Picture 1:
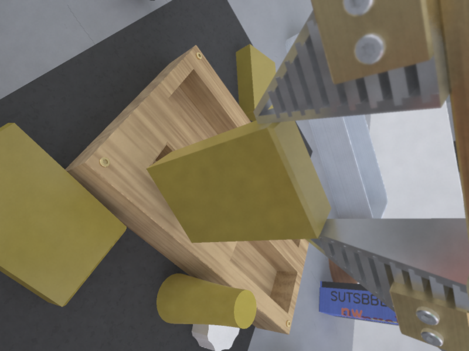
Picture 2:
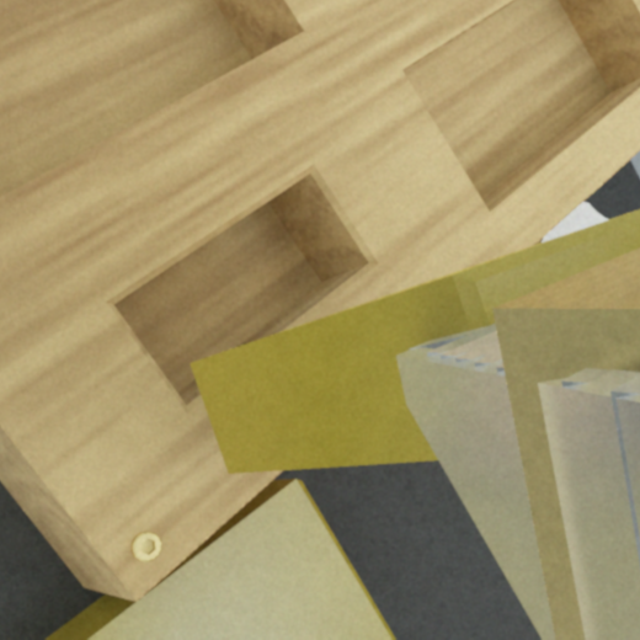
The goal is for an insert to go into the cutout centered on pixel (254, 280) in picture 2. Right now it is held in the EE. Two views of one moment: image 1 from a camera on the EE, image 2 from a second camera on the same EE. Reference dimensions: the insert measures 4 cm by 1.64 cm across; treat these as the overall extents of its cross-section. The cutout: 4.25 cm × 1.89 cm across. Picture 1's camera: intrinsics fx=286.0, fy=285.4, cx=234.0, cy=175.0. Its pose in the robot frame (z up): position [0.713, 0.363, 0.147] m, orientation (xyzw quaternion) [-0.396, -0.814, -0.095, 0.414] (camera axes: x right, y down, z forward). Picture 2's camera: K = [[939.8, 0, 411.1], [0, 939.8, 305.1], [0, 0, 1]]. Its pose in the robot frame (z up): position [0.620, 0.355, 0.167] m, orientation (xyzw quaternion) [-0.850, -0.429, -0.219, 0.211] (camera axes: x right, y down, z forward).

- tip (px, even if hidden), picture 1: (179, 197)
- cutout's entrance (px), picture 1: (186, 184)
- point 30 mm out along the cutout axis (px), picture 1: (226, 174)
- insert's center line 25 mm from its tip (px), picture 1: (218, 190)
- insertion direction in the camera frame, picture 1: [-0.75, 0.17, 0.64]
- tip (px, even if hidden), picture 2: (322, 373)
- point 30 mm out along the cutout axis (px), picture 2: (345, 238)
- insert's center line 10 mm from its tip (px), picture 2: (356, 366)
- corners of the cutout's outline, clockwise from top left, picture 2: (115, 303), (313, 171), (371, 261), (189, 404)
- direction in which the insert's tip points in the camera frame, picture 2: [-0.55, 0.17, 0.81]
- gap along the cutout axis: 13 mm
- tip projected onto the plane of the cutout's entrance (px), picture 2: (285, 382)
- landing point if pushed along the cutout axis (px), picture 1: (163, 200)

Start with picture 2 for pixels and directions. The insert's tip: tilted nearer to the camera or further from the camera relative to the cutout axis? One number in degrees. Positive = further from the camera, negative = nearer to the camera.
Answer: 0

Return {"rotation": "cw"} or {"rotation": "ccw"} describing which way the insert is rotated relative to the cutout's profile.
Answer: {"rotation": "cw"}

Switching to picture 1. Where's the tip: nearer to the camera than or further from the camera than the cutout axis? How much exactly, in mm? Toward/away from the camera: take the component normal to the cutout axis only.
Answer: 16 mm nearer

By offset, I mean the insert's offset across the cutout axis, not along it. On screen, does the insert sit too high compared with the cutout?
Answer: No

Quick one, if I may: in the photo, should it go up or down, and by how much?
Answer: Up, 6 mm
